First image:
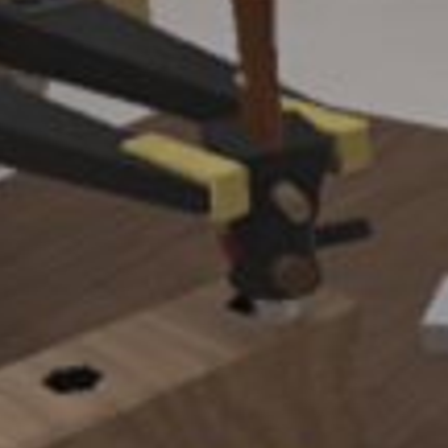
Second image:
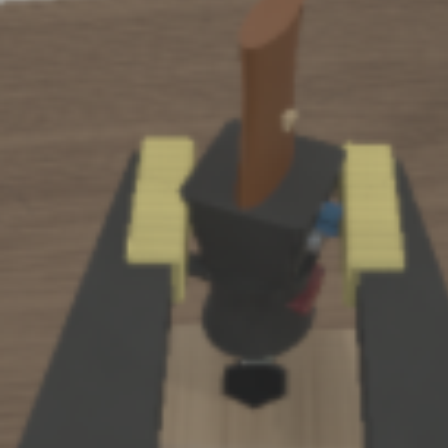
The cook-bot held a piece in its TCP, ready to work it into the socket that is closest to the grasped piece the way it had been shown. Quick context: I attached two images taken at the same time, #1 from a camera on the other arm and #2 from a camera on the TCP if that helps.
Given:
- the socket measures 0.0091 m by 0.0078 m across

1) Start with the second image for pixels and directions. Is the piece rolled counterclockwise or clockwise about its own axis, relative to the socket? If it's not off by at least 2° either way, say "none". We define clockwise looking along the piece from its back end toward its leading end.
clockwise
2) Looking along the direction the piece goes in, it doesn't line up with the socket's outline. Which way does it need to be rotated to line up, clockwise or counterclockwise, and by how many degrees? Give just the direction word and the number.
counterclockwise 21
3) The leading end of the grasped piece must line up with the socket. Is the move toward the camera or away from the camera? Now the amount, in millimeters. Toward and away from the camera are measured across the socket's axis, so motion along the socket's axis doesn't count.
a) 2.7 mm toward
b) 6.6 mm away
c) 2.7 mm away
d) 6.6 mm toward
d
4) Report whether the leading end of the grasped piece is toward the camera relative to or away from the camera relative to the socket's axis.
away
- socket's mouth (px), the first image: (253, 302)
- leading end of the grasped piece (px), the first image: (278, 313)
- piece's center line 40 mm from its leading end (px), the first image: (258, 74)
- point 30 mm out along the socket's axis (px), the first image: (238, 129)
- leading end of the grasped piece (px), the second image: (256, 345)
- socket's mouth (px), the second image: (254, 381)
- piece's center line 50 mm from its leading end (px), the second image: (271, 38)
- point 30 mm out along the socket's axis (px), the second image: (260, 213)
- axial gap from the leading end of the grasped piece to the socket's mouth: 0.2 mm
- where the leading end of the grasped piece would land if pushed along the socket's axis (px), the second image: (256, 346)
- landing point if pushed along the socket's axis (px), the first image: (278, 314)
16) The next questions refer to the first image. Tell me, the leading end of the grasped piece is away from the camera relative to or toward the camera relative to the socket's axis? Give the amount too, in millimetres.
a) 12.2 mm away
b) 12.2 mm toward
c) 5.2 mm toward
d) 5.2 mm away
c
